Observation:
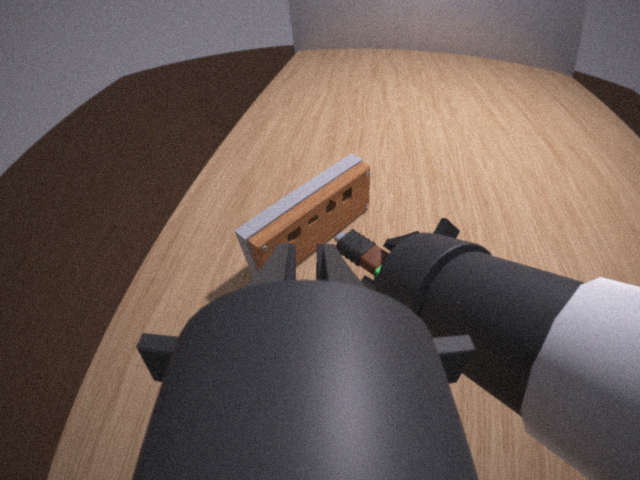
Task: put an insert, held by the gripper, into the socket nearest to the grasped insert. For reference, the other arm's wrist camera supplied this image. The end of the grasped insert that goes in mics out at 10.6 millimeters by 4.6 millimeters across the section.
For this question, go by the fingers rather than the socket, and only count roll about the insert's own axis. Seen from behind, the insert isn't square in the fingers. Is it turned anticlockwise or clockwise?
clockwise

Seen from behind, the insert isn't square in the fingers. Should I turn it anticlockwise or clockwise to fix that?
anticlockwise
